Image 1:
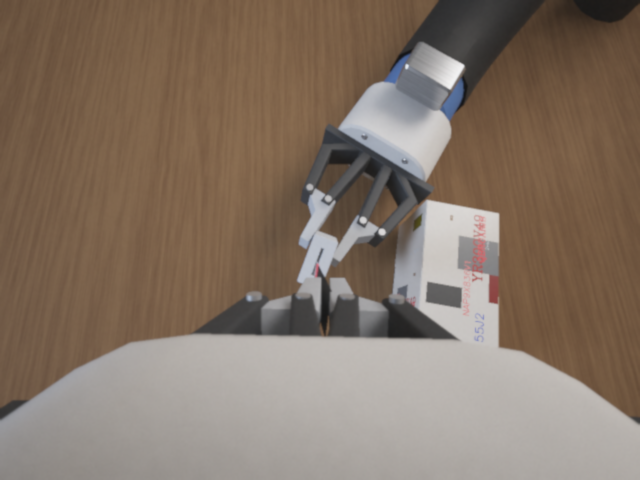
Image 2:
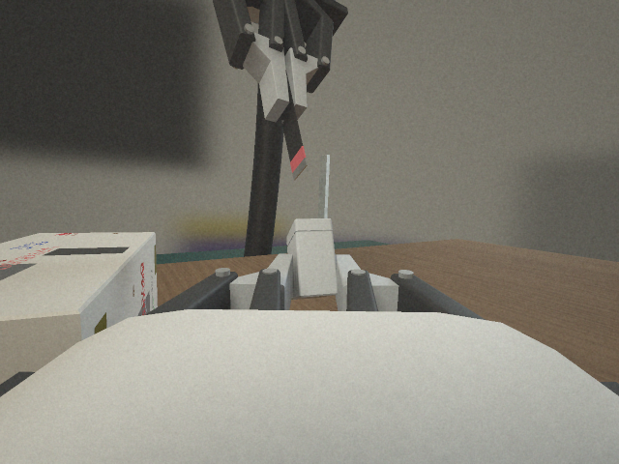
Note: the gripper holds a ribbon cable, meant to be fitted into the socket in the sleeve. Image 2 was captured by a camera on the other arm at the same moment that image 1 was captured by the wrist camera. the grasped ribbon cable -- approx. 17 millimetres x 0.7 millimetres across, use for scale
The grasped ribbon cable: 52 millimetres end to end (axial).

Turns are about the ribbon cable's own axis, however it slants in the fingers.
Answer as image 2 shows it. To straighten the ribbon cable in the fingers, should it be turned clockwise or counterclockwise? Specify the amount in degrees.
7 deg clockwise
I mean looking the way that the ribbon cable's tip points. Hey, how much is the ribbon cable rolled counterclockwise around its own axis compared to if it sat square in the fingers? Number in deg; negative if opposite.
-7
